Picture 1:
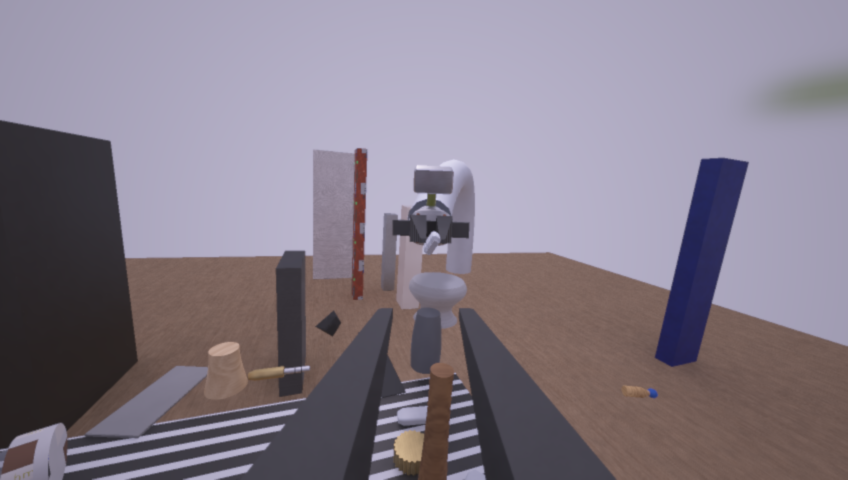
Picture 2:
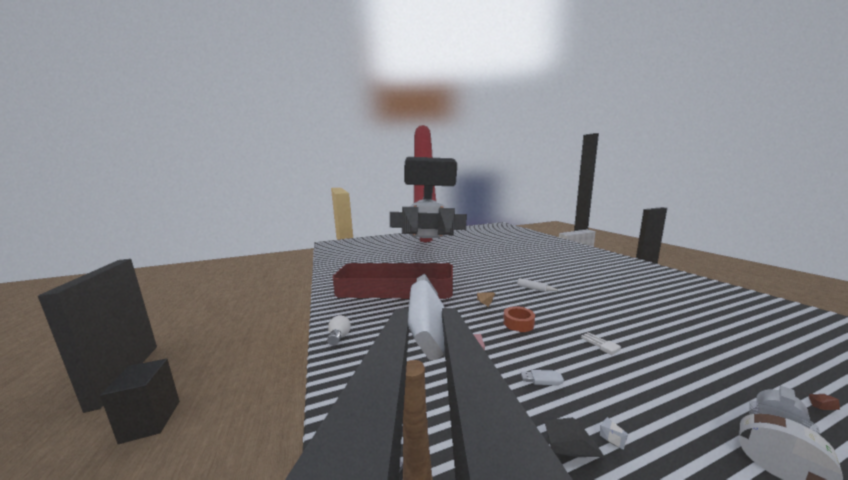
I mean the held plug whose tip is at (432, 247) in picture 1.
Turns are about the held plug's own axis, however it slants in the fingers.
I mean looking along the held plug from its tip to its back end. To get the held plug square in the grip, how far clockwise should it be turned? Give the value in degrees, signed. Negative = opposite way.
-32
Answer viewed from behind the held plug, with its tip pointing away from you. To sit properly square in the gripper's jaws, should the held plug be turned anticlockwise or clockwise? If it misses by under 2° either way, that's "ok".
Clockwise
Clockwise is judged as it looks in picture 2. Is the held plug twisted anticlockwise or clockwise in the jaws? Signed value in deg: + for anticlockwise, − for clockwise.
32
